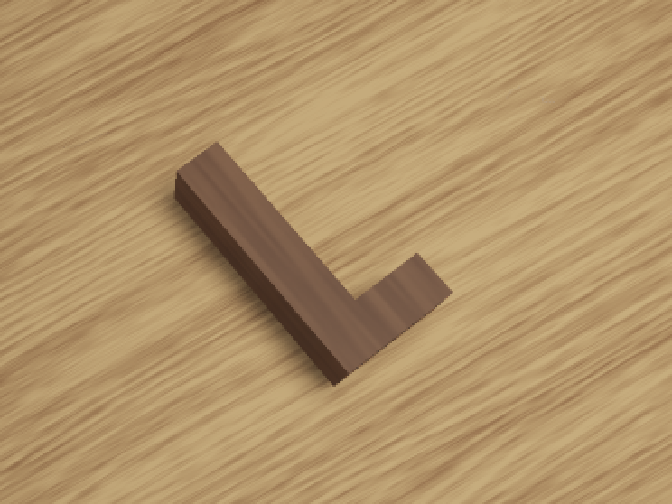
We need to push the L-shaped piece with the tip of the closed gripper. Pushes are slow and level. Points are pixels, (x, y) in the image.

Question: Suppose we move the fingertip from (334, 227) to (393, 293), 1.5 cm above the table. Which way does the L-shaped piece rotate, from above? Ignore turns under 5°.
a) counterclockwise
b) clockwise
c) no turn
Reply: b
